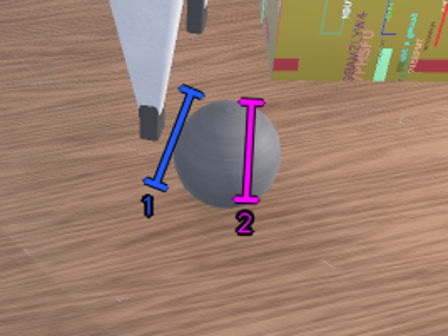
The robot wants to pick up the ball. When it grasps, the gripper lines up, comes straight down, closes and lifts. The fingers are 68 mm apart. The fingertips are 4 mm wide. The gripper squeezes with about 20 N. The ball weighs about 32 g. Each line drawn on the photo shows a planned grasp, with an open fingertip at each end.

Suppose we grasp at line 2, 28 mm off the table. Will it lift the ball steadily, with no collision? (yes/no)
yes
